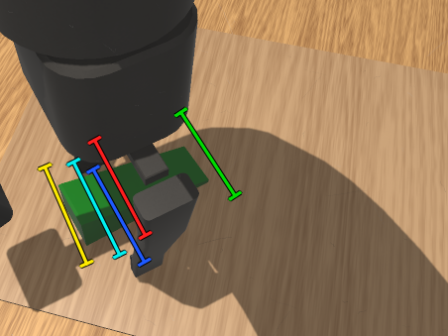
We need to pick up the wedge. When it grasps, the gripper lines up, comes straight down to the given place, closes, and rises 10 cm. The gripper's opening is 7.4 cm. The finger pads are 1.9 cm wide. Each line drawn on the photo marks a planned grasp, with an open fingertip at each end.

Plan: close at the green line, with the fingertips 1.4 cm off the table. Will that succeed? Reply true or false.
false
